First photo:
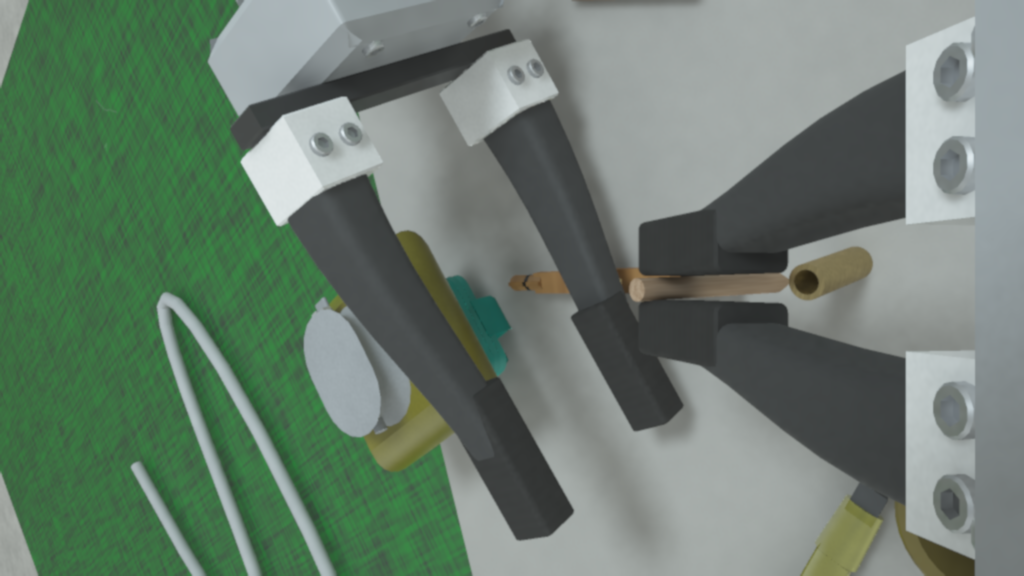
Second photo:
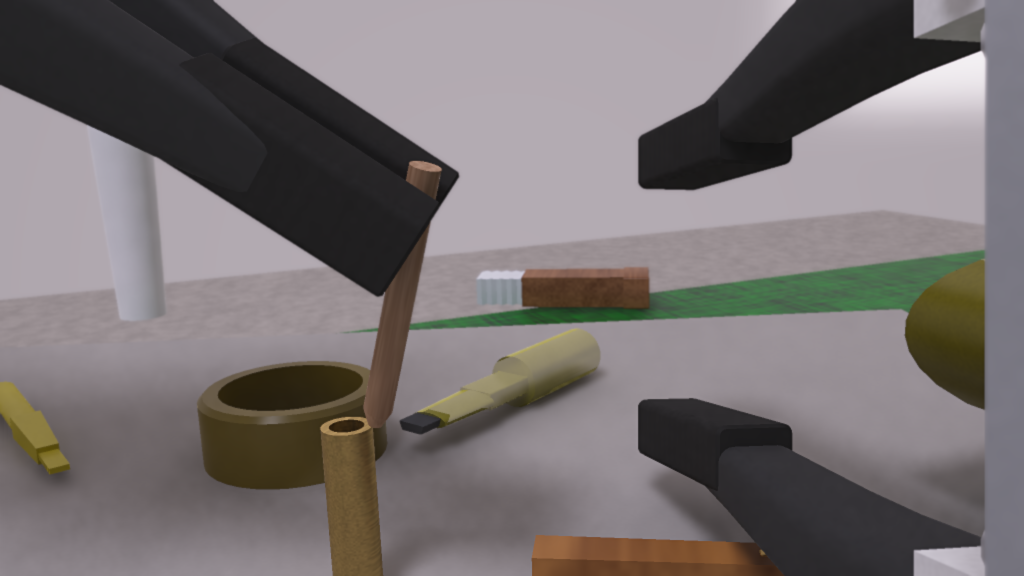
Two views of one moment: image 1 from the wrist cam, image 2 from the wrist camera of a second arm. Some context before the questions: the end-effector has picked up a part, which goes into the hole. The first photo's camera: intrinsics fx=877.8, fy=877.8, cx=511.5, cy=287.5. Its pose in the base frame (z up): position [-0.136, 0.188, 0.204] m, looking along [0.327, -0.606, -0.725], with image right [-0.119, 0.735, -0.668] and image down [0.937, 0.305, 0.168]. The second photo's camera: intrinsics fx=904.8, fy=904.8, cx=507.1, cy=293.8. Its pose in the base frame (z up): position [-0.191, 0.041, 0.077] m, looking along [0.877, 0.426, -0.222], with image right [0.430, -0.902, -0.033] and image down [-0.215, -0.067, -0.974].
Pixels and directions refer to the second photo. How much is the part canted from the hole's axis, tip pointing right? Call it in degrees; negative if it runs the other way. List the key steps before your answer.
Tip at (375, 424)
30 mm back along its center line: (410, 242)
If it were straight, that would be at (361, 229)
The difference has a component of 46.4 px right
At about 7.06 px/mm, that's 46.4 / 7.06 = 6.6 mm
Its rear end leans asin(6.6 / 30) = 13° that way, so its tip points left
Answer: -13

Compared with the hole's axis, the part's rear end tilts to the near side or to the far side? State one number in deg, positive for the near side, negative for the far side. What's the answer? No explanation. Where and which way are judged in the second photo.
12

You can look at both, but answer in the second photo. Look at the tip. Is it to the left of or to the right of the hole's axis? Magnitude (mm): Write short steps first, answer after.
Tip at (375, 424), hole at (346, 425)
Gap along the axis ≈ 0.4 mm
Pushed straight in, it lands at (375, 426)
Its miss has a component of 28.4 px right
Scale that way ≈ 6.64 px/mm
Offset = 28.4 / 6.64 = 4.3 mm
Answer: 4.3 mm right

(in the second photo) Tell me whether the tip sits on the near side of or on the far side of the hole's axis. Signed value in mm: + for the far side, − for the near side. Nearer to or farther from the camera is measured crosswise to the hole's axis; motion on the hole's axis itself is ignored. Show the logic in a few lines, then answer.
The second photo: tip at (375, 424), hole at (346, 425)
The first photo: tip at (785, 281), hole at (806, 282)
Let g be the gap along the axis, d the offset away from the second photo's camera, and s the offset to the right in the second photo
s ≈ 4.3 mm
In the second photo it looks -0.2 mm out along the axis: 0.94 g + 0.35 d - 0.01 s = -0.2
In the first photo it looks -1.7 mm across the axis (down is positive): 1.0 d - 0.03 s = -1.7
Solving: g = 0.4 mm, d = -1.6 mm
Answer: -1.6
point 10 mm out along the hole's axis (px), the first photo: (785, 290)
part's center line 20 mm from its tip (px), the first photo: (717, 285)
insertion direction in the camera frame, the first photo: [0.67, -0.17, 0.73]
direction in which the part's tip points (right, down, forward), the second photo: [-0.22, 0.90, 0.37]
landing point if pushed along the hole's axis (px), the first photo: (785, 281)
